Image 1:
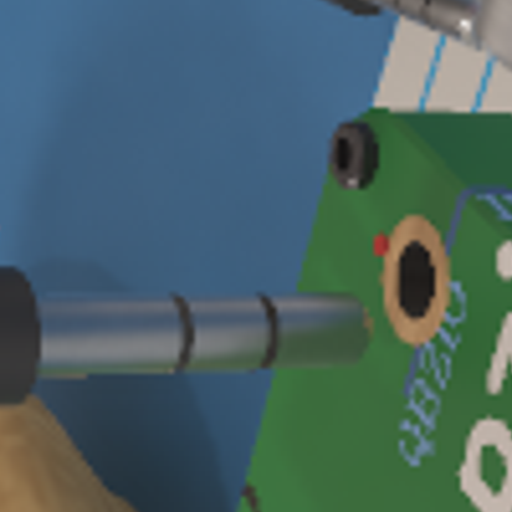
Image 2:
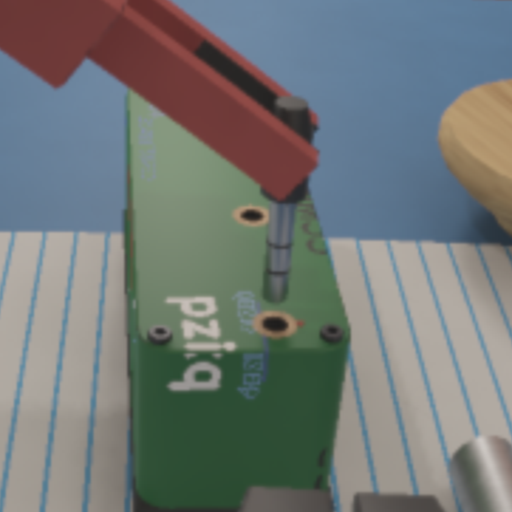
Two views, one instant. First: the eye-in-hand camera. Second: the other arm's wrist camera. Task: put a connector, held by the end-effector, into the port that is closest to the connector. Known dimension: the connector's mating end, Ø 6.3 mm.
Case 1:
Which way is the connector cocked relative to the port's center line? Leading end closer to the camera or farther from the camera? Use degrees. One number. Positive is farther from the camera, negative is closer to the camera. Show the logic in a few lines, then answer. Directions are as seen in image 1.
If it were straight, the connector would be seen about 61° from end-on
It's seen about 61° from end-on
Its back end leans 61 - 61 = 0°
Answer: 0
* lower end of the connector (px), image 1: (358, 329)
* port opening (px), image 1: (415, 280)
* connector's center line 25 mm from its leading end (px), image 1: (74, 335)
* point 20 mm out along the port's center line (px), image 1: (195, 282)
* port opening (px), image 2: (275, 324)
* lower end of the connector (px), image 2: (274, 299)
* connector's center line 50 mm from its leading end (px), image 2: (291, 114)
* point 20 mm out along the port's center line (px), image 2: (281, 255)
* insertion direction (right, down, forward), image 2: [-0.04, 0.79, 0.62]
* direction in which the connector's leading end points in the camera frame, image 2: [-0.04, 0.79, 0.62]
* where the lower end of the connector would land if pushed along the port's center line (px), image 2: (273, 312)
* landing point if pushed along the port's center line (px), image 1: (401, 328)
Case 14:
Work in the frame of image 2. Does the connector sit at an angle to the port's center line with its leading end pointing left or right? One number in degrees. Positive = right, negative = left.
0
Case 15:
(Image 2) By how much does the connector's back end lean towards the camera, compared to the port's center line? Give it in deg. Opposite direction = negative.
0
